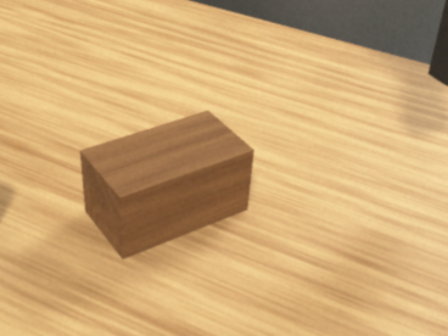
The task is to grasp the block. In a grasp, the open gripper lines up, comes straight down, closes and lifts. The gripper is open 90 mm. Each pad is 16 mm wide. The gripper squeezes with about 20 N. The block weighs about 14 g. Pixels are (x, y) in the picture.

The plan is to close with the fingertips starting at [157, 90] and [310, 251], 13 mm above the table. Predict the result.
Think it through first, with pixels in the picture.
Way in: clear.
The fingers overlap it by 10 mm from their tips.
Width at the pads: 24 mm
Once gripped, the pads press on it head-on.
Weight: about 14 g
Center of mass: [167, 181], 18 mm horizontally from the middle of where it's gripped
The pads can hold that.
Answer: It's held firmly, and lifts cleanly.
